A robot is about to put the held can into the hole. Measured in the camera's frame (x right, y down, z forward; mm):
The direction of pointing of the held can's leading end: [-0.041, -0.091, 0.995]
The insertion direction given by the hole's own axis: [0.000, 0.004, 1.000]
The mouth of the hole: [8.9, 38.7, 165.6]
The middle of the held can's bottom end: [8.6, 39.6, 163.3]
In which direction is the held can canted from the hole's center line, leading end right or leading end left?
Left
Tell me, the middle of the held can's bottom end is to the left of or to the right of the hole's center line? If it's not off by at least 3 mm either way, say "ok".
ok
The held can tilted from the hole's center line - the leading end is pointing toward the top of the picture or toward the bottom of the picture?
Up
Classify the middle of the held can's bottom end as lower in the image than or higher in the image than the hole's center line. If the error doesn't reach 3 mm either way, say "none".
none
